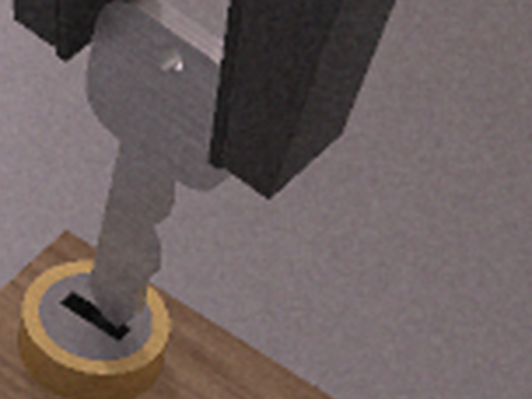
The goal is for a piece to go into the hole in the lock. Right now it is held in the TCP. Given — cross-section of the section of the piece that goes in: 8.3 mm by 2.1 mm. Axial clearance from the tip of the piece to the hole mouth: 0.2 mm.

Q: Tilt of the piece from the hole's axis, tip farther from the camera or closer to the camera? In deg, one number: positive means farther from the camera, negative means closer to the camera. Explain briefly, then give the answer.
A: Tip at (115, 317)
50 mm back along its center line: (182, 30)
If it were straight, that would be at (166, 25)
The difference has a component of 1.3 px closer to the camera
At about 5.91 px/mm, that's 1.3 / 5.91 = 0.2 mm
Its rear end leans asin(0.2 / 50) = 0° that way
=> 0
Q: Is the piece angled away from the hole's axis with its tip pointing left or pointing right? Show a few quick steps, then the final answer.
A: Tip at (115, 317)
50 mm back along its center line: (182, 30)
If it were straight, that would be at (166, 25)
The difference has a component of 16.6 px right
At about 9.08 px/mm, that's 16.6 / 9.08 = 1.8 mm
Its rear end leans asin(1.8 / 50) = 2° that way, so its tip points left
=> left
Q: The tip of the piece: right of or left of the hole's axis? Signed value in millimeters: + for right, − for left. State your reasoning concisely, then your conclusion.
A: Tip at (115, 317), hole at (95, 316)
Gap along the axis ≈ 0.2 mm
Pushed straight in, it lands at (115, 318)
Its miss has a component of 19.6 px right
Scale that way ≈ 8.15 px/mm
Offset = 19.6 / 8.15 = 2.4 mm
=> 2.4
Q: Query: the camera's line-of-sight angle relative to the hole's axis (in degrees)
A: 41
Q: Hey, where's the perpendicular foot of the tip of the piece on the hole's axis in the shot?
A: (95, 315)
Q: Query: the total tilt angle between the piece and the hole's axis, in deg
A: 2
